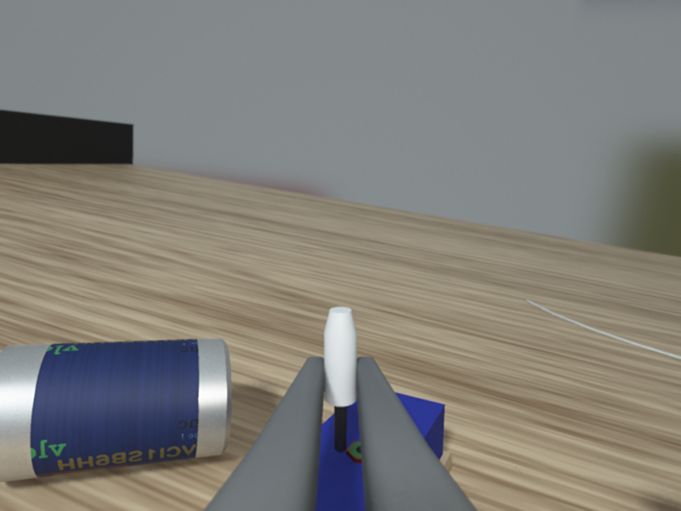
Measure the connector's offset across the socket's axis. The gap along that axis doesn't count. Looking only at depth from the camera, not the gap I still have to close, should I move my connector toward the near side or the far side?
Toward the far side.
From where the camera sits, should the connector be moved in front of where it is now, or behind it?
behind
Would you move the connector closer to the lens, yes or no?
No
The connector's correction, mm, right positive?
7.4 mm
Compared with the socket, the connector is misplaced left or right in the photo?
Left
